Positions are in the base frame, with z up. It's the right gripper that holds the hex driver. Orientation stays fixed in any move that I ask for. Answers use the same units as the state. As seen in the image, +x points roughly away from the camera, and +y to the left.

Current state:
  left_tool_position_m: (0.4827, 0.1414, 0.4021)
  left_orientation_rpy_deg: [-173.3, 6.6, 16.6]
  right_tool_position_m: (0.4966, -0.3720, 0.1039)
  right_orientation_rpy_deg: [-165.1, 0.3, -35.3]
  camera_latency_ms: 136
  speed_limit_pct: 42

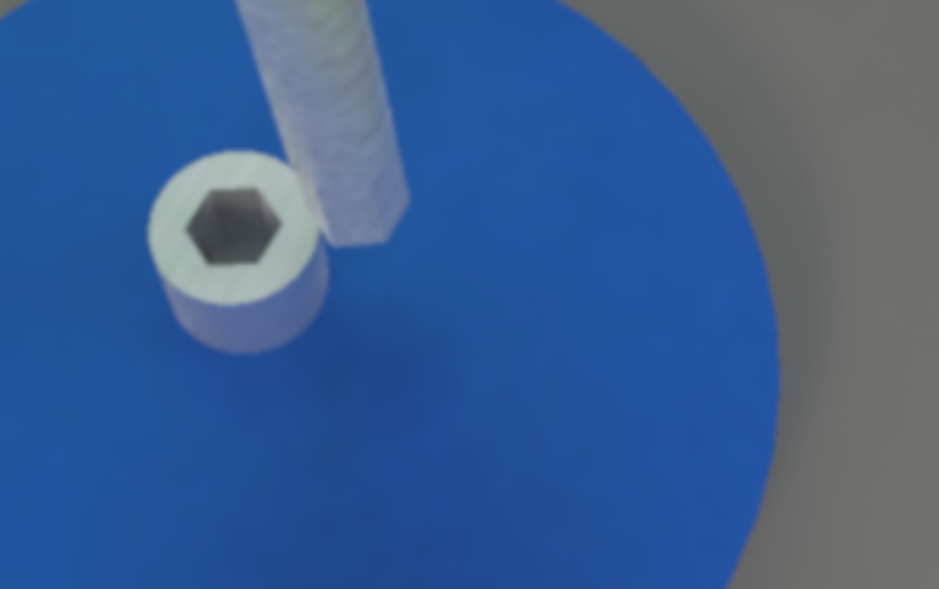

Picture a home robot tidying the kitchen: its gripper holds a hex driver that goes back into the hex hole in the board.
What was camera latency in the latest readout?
136 ms

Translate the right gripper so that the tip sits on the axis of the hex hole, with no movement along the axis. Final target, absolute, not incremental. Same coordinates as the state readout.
(0.4988, -0.3615, 0.1039)

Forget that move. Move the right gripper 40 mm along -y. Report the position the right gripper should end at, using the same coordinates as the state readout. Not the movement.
(0.4966, -0.4120, 0.1039)
